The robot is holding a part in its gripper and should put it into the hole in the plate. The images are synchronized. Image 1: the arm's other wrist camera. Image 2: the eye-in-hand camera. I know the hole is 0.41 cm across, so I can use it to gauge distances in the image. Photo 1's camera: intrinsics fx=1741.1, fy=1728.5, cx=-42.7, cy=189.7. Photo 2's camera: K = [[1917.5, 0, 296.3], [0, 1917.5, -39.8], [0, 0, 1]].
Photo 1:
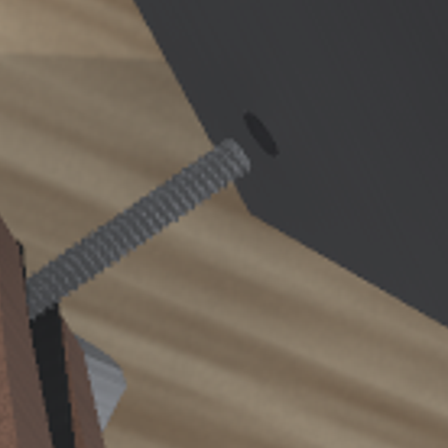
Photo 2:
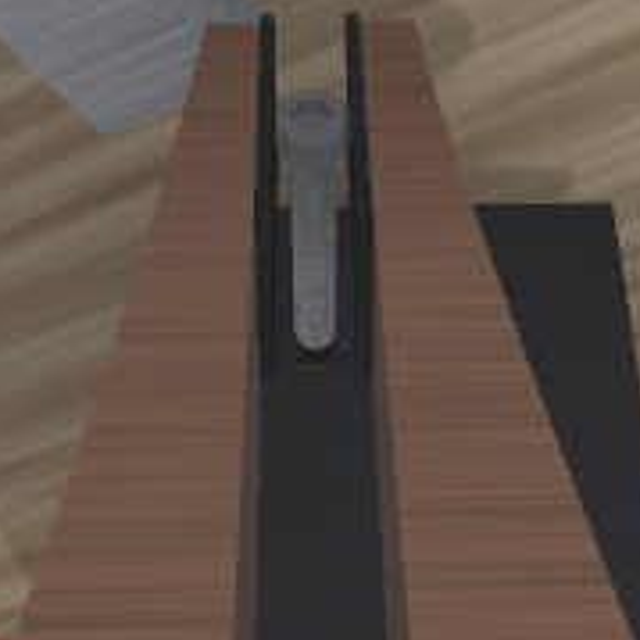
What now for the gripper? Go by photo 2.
It's lined up and straight, so guide it straight in.
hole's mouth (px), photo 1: (260, 134)
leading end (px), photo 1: (239, 153)
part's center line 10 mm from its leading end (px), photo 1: (126, 231)
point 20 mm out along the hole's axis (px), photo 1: (34, 291)
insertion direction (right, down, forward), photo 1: [0.82, -0.56, 0.11]
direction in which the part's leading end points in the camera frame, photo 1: [0.82, -0.56, 0.11]
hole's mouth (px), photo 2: (316, 344)
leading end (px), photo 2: (315, 333)
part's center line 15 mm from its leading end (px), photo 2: (313, 206)
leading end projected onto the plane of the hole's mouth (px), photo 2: (316, 350)
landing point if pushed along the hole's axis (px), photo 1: (264, 136)
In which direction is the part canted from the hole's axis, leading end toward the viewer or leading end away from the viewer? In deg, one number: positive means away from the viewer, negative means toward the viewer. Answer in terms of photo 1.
0
